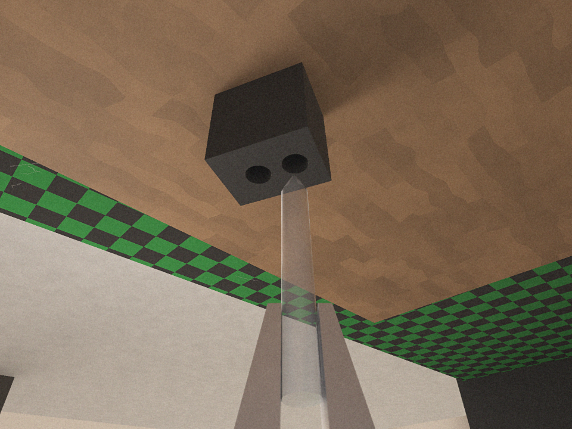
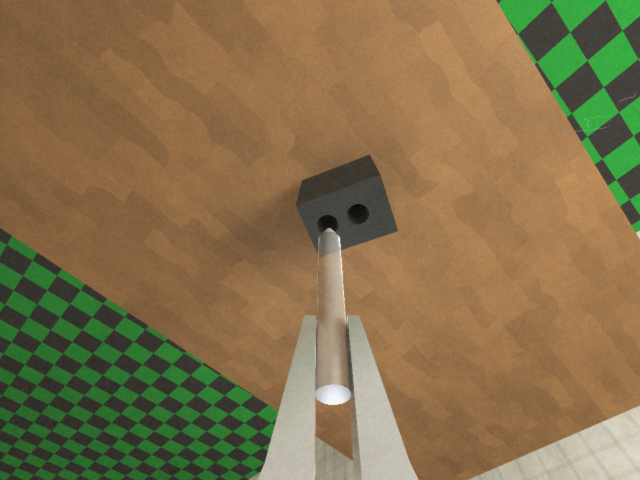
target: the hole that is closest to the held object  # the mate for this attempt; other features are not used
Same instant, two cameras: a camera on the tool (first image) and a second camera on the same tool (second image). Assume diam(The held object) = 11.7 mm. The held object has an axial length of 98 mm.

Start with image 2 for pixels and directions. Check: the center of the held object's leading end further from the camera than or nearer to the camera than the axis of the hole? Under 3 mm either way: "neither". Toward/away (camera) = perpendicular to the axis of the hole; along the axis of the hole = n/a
neither

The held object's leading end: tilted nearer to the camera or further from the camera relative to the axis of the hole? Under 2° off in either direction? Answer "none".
nearer
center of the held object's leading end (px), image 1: (293, 178)
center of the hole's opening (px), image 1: (295, 164)
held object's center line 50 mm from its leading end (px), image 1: (297, 263)
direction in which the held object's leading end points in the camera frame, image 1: [-0.01, -0.70, 0.72]
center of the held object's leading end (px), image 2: (328, 229)
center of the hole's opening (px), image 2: (327, 225)
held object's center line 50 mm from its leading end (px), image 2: (330, 290)
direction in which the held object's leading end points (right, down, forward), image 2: [0.01, -0.57, 0.82]
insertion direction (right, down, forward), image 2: [0.02, -0.45, 0.89]
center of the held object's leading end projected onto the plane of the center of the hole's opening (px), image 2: (328, 223)
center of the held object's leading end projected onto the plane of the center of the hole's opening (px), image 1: (293, 165)
